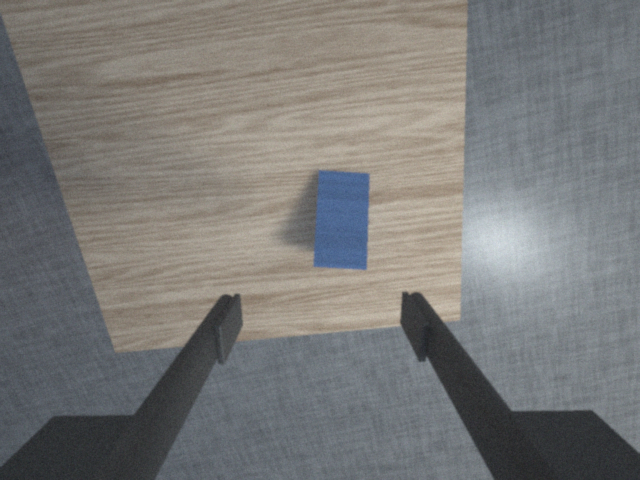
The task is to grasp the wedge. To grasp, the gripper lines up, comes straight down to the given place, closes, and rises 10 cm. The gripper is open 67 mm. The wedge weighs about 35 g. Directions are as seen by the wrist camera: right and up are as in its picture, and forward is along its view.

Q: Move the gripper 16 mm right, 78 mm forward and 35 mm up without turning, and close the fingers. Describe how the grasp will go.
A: It's held firmly, and lifts cleanly.

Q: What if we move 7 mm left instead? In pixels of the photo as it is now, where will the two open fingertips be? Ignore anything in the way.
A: [225, 309] and [383, 307]

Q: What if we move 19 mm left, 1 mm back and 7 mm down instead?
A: [196, 326] and [356, 324]
